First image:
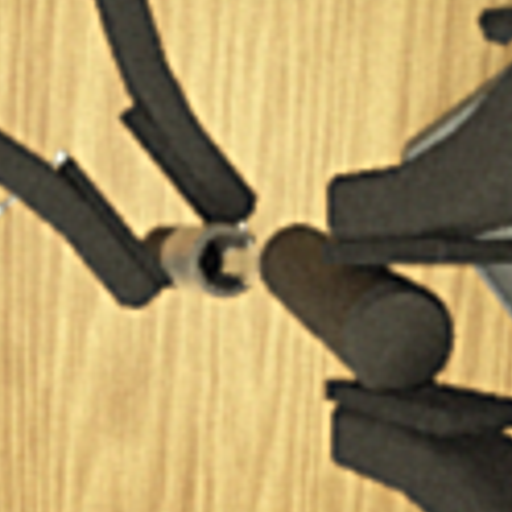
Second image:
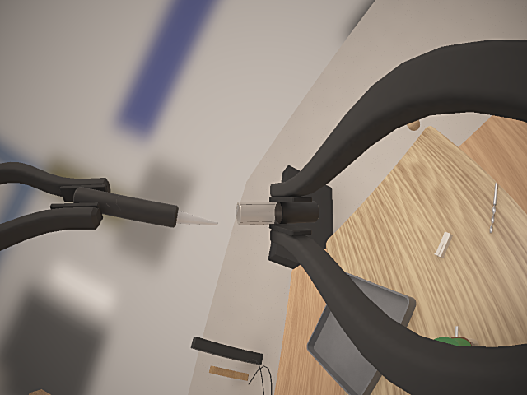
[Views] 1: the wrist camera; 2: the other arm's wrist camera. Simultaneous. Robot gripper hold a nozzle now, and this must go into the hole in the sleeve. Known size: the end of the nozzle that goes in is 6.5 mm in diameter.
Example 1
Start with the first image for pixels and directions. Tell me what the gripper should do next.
Swing the nozzle's rear end 7° up in the image and 8° farther from the camera, pivoting on its tip. Move the nozzle 3.0 mm down in the image and 4.1 mm closer to the camera. Then slide it straight in.
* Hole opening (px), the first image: (226, 261)
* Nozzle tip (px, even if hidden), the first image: (273, 245)
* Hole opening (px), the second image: (238, 213)
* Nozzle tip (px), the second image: (217, 223)
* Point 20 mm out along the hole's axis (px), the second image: (198, 213)
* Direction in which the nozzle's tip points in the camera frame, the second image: [0.94, 0.18, 0.30]
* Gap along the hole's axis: 10.4 mm
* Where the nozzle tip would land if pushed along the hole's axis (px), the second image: (237, 223)
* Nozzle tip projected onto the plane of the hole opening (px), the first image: (253, 244)
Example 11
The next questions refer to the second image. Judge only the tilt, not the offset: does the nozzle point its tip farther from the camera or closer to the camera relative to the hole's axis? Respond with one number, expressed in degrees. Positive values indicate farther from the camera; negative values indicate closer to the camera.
+1
